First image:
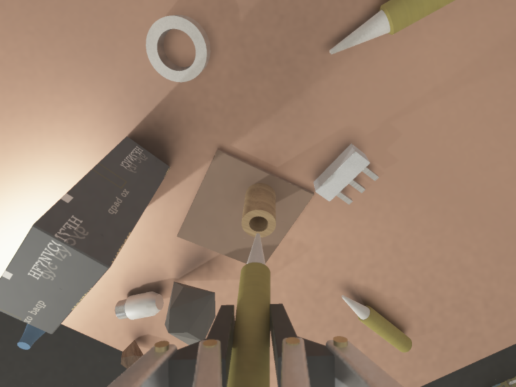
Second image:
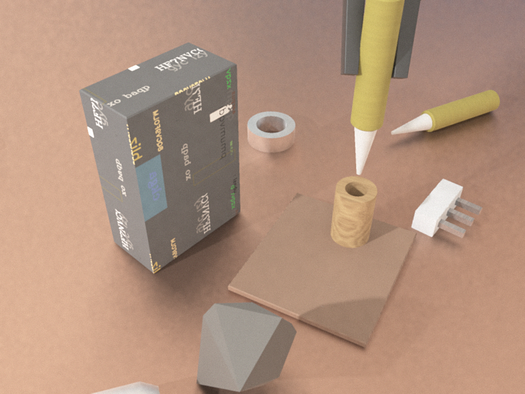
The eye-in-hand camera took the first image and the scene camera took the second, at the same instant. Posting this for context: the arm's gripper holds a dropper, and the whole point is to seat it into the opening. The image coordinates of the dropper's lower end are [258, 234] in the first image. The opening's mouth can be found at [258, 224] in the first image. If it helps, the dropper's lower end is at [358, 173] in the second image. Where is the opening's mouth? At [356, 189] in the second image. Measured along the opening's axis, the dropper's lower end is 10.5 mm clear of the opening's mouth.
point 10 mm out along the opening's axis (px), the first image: [258, 234]
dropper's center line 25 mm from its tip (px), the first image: [256, 264]
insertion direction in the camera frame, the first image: [0.04, -0.52, 0.85]
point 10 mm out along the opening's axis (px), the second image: [358, 174]
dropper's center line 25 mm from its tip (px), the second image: [365, 133]
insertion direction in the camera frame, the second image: [-0.01, 0.76, 0.65]
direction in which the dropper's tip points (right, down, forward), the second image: [-0.01, 0.76, 0.65]
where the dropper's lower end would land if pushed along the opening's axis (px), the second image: [356, 189]
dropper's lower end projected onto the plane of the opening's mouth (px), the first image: [258, 224]
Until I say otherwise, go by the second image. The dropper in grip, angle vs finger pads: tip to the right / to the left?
right
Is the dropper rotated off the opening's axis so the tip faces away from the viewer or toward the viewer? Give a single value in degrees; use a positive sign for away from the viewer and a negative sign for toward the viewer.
0
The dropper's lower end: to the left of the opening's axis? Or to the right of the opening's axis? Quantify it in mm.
0.0 mm
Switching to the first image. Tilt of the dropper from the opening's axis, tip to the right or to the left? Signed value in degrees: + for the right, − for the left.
0
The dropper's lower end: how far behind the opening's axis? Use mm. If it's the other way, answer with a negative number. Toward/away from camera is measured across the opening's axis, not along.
0.0
